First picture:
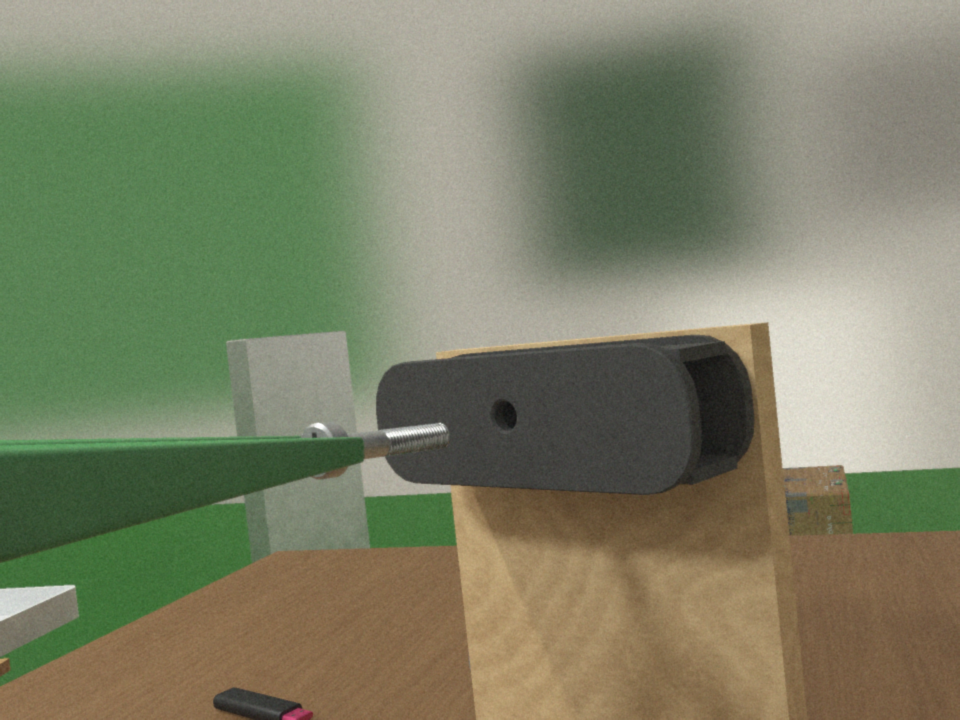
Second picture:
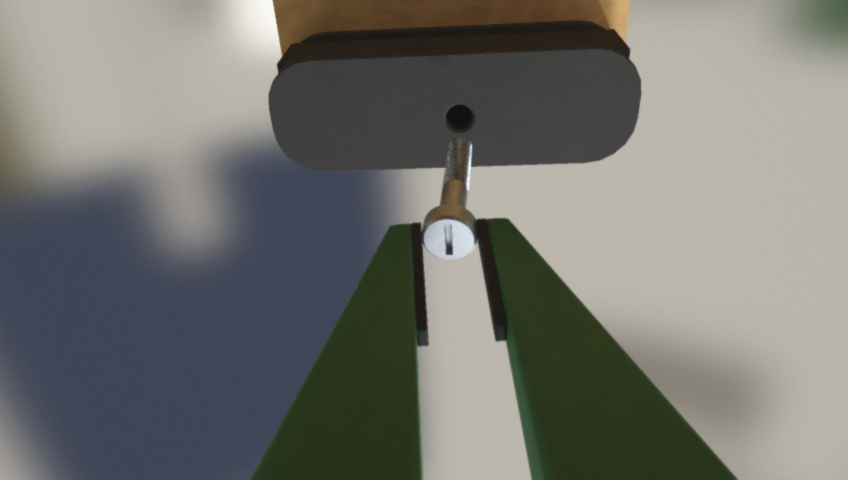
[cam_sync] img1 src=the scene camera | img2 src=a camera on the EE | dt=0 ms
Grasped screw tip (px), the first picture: (441, 435)
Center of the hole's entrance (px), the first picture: (503, 416)
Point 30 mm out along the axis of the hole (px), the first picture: (415, 435)
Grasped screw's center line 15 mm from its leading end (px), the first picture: (396, 441)
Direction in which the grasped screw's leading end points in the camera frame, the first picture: [0.63, -0.02, 0.77]
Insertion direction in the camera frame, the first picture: [0.69, -0.10, 0.72]
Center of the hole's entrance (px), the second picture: (459, 118)
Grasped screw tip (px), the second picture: (460, 147)
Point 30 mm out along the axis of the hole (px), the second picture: (461, 166)
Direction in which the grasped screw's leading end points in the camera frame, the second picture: [0.11, -0.60, 0.79]
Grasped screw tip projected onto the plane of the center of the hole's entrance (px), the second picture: (459, 113)
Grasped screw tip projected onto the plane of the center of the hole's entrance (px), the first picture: (504, 422)

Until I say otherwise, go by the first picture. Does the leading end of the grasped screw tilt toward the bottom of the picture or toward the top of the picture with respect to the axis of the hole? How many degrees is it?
3° down

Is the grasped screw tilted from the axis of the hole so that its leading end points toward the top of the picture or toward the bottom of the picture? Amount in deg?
3° down

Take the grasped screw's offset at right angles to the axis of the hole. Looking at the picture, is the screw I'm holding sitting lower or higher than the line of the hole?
lower

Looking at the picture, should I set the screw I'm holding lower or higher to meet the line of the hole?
higher

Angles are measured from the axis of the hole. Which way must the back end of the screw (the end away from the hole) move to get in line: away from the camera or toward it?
Away from the camera

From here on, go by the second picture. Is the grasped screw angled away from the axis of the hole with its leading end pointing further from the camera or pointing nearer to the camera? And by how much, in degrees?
4° nearer

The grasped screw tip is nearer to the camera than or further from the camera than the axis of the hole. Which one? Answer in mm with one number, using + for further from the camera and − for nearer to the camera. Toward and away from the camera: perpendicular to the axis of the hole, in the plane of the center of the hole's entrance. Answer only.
-1.4
